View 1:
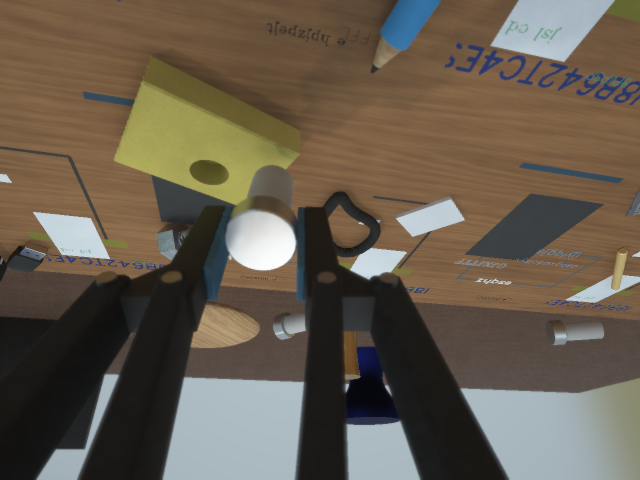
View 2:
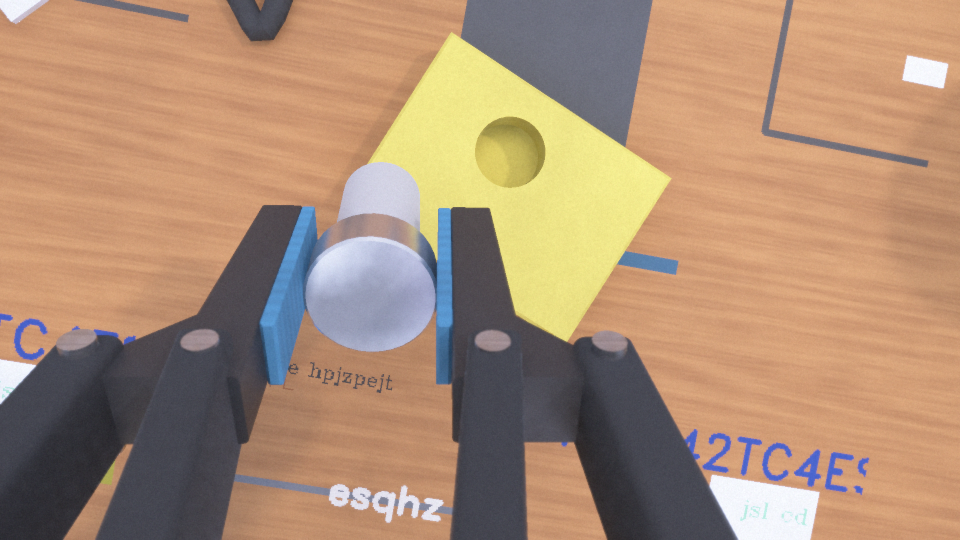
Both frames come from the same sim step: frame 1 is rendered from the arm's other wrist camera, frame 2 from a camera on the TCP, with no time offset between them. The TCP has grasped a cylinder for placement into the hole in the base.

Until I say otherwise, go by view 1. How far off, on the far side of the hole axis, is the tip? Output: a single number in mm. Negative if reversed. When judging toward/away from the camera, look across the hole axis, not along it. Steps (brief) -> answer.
Tip at (272, 184), hole at (209, 172)
Gap along the axis ≈ 15.0 mm
Pushed straight in, it lands at (274, 155)
Its miss has a component of 27.3 px towards the camera
Scale that way ≈ 1.57 px/mm
Offset = 27.3 / 1.57 = 17.4 mm
Final answer: -17.4

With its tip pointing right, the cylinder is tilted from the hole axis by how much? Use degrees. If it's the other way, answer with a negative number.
+6

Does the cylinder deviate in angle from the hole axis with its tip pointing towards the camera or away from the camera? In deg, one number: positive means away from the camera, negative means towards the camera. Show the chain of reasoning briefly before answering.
If it were straight, the cylinder would be seen about 51° from end-on
It's seen about 25° from end-on
Its tail end leans 51 - 25 = 26° towards the camera, so its tip points away from the camera
Final answer: +26

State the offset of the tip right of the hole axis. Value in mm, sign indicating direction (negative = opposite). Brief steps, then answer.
Tip at (272, 184), hole at (209, 172)
Gap along the axis ≈ 15.0 mm
Pushed straight in, it lands at (274, 155)
Its miss has a component of 62.9 px right
Scale that way ≈ 2.42 px/mm
Offset = 62.9 / 2.42 = 26.0 mm
Final answer: +26.0
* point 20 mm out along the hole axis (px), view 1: (202, 210)
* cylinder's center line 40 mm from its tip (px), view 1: (261, 239)
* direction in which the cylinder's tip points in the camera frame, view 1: [-0.01, -0.54, 0.84]
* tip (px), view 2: (381, 198)
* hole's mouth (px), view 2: (510, 152)
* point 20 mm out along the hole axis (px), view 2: (520, 141)
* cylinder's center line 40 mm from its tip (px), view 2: (371, 293)
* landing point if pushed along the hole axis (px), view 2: (386, 201)
